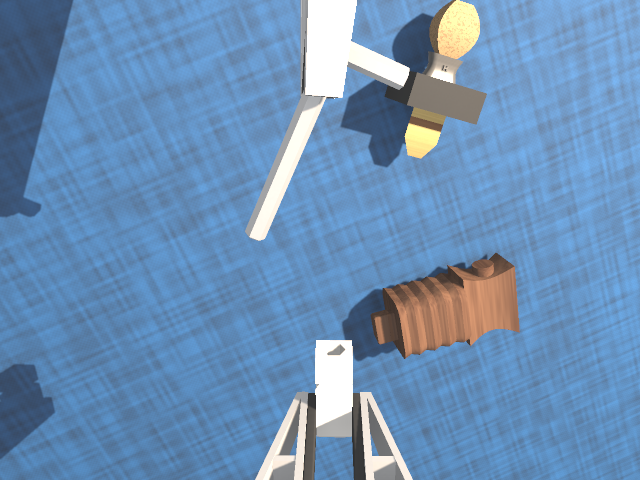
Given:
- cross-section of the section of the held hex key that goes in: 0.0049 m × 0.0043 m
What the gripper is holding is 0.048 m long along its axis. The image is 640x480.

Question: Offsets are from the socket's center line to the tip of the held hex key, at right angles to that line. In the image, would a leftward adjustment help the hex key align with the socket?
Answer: No
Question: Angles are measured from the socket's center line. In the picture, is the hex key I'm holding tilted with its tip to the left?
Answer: Yes
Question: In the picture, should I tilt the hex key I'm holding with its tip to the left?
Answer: No
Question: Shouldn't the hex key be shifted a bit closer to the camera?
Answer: Yes
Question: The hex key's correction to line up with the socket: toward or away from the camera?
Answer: Toward
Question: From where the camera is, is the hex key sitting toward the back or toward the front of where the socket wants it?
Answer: back
